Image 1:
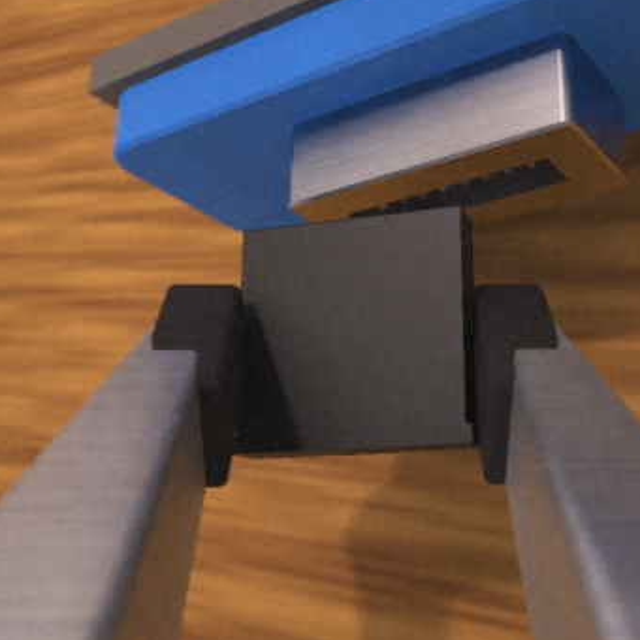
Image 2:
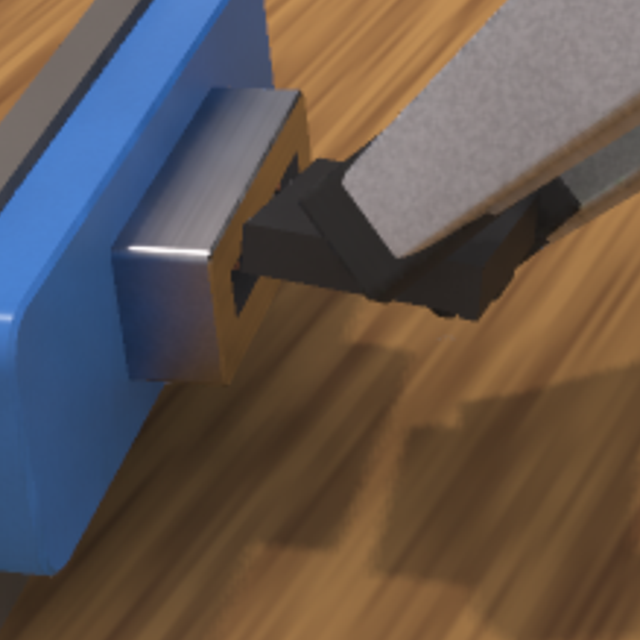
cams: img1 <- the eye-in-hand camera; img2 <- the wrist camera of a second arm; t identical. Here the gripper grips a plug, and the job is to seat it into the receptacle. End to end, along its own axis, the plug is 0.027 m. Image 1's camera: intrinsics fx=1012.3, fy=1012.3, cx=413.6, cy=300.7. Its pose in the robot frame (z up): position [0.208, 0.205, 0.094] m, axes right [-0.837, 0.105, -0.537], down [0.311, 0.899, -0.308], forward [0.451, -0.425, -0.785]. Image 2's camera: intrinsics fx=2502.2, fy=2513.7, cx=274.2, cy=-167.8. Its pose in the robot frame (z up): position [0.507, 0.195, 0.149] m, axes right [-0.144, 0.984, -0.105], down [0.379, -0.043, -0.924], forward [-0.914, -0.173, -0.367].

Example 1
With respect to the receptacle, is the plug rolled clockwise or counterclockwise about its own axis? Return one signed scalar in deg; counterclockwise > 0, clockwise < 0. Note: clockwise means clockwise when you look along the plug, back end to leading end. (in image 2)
-14
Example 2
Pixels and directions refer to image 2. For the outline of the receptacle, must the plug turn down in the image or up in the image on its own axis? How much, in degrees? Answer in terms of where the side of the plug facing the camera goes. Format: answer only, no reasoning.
14° down
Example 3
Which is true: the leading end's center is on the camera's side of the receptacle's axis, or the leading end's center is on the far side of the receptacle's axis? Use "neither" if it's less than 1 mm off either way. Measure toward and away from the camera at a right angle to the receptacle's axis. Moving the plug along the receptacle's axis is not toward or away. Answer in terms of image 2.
camera's side
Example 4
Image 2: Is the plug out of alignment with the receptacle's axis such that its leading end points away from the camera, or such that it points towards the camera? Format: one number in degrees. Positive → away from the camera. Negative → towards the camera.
-1
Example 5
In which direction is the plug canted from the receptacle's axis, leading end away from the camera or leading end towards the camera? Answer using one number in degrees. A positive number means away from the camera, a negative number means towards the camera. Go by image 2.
-1
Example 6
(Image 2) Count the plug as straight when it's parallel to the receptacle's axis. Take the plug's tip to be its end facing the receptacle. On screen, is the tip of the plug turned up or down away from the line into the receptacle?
up
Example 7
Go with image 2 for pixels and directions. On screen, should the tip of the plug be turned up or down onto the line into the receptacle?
down
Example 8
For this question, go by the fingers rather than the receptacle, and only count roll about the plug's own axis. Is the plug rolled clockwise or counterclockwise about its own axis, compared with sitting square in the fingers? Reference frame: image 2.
counterclockwise
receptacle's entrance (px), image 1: x=454, y=198
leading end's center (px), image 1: x=356, y=224
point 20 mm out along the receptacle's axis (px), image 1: x=455, y=353
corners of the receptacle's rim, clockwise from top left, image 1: x=346, y=214, x=546, y=158, x=569, y=180, x=374, y=232
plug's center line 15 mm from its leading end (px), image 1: x=356, y=348
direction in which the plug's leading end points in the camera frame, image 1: [-0.01, -0.97, 0.25]
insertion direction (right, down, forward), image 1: [0.01, -0.93, 0.36]
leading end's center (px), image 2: x=278, y=211
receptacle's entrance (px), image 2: x=267, y=231
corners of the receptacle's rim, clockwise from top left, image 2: x=296, y=149, x=302, y=194, x=236, y=320, x=230, y=272
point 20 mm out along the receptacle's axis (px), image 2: x=433, y=241
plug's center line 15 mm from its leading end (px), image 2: x=407, y=235
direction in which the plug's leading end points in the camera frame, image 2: [-0.95, -0.13, 0.29]
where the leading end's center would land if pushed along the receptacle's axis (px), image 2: x=238, y=209
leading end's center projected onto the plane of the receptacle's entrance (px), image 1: x=357, y=189
